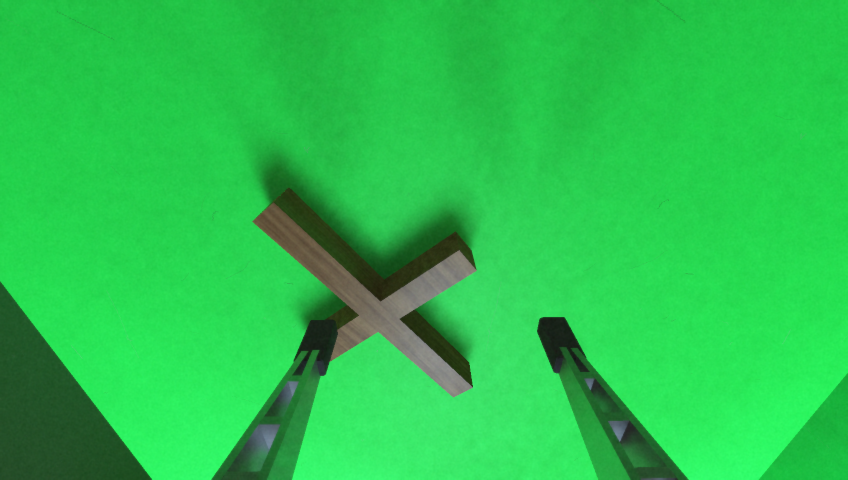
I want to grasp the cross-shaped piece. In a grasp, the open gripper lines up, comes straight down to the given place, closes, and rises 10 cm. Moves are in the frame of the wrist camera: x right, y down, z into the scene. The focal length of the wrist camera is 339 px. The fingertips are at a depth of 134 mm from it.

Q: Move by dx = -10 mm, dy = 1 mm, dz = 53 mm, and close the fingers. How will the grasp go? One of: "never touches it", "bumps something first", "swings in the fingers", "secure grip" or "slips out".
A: secure grip

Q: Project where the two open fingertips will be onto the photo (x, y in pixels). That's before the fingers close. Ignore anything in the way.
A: (343, 303) and (487, 301)

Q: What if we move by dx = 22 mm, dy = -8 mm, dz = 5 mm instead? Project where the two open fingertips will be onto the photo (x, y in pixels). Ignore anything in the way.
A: (393, 303) and (587, 301)

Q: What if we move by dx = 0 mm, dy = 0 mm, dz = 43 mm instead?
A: (358, 306) and (510, 304)

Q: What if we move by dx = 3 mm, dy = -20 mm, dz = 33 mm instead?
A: (361, 269) and (521, 267)

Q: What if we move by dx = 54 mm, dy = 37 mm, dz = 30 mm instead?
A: (465, 387) and (628, 385)
